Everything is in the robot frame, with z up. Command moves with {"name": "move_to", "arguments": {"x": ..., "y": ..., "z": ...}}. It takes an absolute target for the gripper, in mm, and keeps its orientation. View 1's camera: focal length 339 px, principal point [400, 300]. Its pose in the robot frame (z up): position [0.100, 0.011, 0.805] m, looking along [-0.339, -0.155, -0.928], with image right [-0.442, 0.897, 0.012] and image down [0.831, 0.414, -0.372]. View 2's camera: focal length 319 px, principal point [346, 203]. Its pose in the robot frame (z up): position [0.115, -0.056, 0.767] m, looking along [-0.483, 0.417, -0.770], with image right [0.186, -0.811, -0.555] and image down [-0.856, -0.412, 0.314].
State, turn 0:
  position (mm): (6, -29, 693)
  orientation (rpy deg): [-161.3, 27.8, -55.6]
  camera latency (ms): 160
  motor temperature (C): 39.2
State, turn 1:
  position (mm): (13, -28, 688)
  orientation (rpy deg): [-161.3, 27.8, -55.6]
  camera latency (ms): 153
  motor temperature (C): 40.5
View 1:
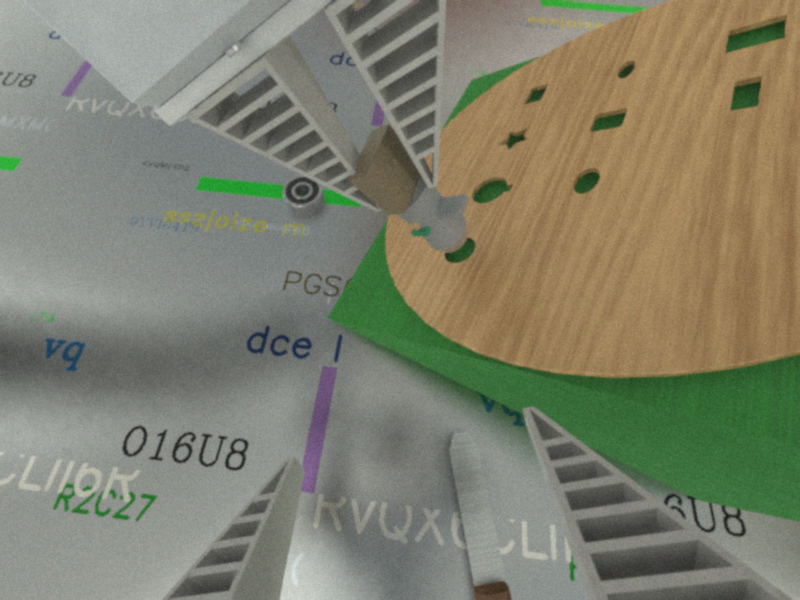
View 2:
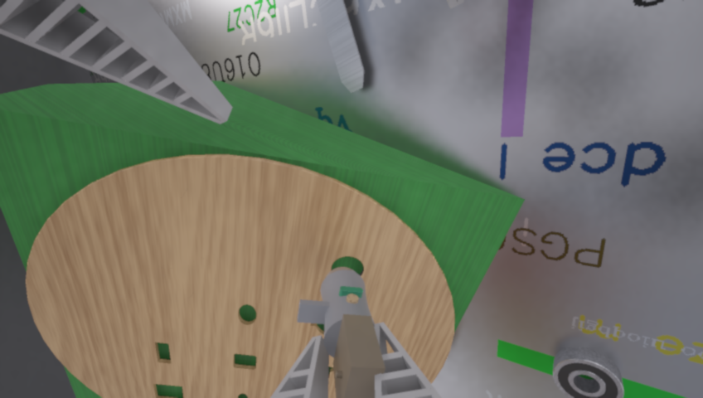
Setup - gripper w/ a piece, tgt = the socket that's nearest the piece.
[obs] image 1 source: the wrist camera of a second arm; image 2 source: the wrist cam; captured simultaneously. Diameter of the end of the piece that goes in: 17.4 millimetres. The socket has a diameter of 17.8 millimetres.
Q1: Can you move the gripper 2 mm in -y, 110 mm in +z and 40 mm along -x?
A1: {"name": "move_to", "arguments": {"x": -27, "y": -30, "z": 798}}

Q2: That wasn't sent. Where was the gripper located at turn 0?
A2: (6, -29, 693)

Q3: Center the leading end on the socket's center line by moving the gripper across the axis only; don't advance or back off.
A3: {"name": "move_to", "arguments": {"x": 10, "y": -31, "z": 686}}
